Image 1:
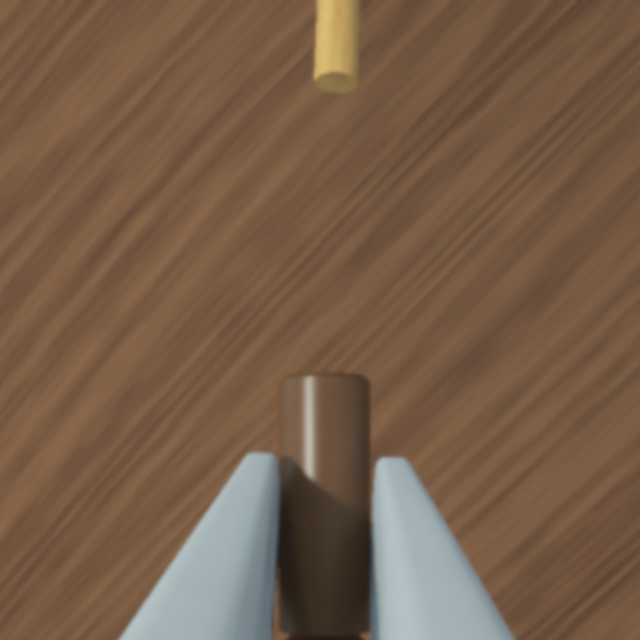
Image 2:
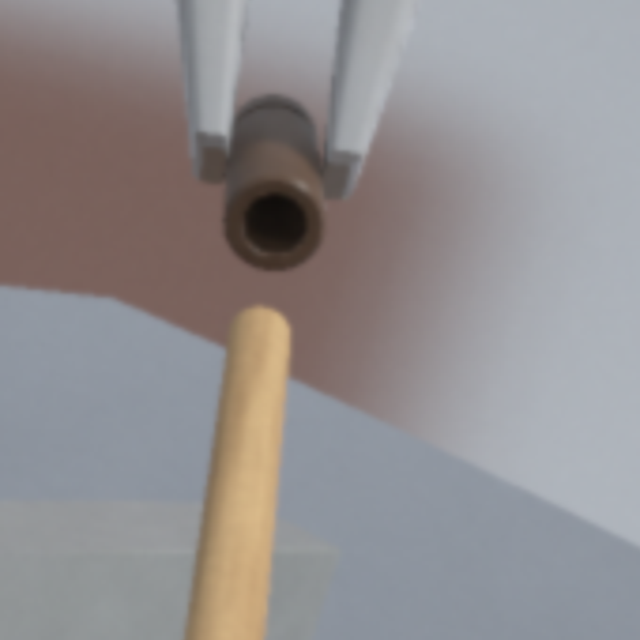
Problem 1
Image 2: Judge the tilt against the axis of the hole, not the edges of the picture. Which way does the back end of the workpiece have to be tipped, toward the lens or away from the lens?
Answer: Toward the lens
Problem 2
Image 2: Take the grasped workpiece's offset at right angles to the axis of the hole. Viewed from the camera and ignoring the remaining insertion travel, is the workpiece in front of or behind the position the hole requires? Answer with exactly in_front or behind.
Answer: in_front
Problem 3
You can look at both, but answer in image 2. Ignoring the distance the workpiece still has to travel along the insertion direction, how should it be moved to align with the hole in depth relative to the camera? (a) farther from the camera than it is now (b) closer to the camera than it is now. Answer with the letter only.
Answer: a
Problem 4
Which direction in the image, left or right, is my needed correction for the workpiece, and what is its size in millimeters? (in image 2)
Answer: Right, 1 mm
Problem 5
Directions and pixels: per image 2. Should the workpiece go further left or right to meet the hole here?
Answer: right
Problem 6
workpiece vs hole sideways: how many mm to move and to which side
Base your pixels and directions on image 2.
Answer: 1 mm, right
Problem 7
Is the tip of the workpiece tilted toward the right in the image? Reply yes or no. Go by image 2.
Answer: yes
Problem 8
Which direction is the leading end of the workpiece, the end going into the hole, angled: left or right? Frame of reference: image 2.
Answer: right
